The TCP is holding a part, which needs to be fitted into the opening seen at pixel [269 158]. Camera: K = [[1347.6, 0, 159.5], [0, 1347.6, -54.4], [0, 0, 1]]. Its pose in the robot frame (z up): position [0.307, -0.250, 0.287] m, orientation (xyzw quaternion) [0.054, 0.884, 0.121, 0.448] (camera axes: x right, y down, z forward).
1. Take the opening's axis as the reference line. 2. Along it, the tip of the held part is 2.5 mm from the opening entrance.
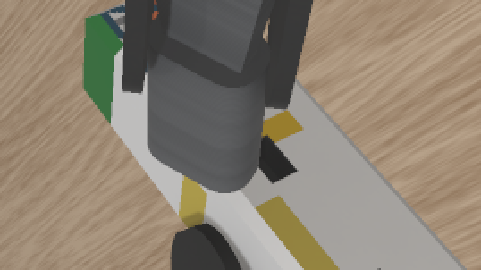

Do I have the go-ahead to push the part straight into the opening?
No. Swing the part's back end 2° to the right and 5° further from the camera, pivoting on its leading end. Turn it 24° clockwise, as seen from its back end. Shift the part 7.9 mm to the right and 6.1 mm further from the camera. Then slide it straight in.
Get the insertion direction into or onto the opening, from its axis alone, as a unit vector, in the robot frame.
[0.58, 0.80, -0.15]
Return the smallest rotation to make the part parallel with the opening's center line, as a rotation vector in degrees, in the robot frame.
[4, -3, 1]
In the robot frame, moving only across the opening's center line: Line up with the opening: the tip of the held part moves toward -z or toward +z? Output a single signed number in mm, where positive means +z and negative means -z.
-9.7
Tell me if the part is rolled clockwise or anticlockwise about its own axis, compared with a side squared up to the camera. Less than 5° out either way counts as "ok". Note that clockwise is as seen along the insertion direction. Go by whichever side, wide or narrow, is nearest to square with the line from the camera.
clockwise
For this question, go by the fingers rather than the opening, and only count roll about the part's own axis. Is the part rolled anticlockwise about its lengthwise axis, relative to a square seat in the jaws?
no
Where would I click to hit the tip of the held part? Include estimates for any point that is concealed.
(201, 173)
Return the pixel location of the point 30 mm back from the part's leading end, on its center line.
(210, 15)
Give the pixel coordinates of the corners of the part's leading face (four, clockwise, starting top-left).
(191, 158), (222, 175), (211, 189), (181, 172)
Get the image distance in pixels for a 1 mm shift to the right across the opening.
8.1
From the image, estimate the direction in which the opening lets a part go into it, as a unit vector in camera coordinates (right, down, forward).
[-0.06, 0.73, 0.68]
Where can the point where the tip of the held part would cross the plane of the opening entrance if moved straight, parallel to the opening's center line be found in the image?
(200, 186)
